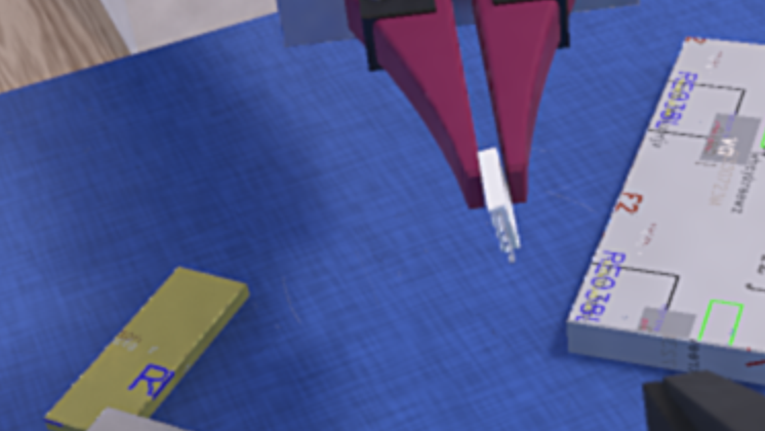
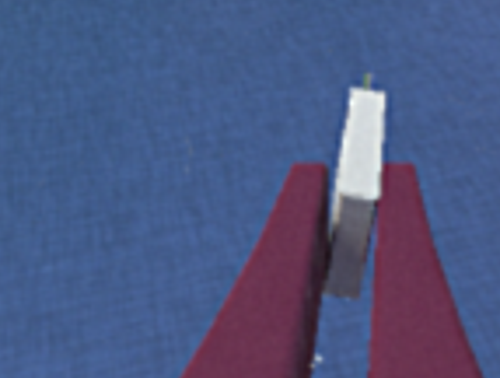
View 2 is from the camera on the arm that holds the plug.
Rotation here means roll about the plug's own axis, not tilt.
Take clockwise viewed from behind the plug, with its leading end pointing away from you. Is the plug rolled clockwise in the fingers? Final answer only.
Yes
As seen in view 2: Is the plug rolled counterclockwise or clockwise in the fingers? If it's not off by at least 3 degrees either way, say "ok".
Clockwise
